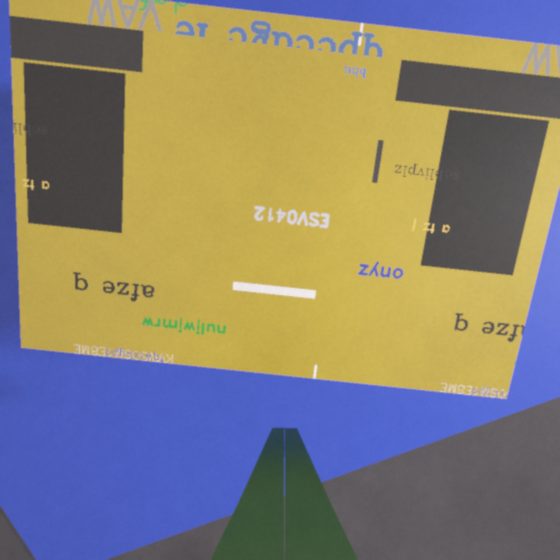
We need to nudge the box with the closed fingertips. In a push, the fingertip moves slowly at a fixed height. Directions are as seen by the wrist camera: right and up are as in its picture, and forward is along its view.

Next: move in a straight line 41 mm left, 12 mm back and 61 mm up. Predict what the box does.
It slides, and turns clockwise by about 25° (seen from above).

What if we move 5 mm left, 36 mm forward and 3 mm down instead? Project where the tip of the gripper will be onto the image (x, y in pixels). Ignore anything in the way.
(271, 403)

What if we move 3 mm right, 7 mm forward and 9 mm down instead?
(292, 451)

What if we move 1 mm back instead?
(284, 435)

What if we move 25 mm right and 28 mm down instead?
(359, 520)

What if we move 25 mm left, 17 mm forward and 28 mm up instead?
(218, 339)

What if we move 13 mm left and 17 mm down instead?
(244, 485)

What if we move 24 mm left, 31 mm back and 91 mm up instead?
(185, 115)
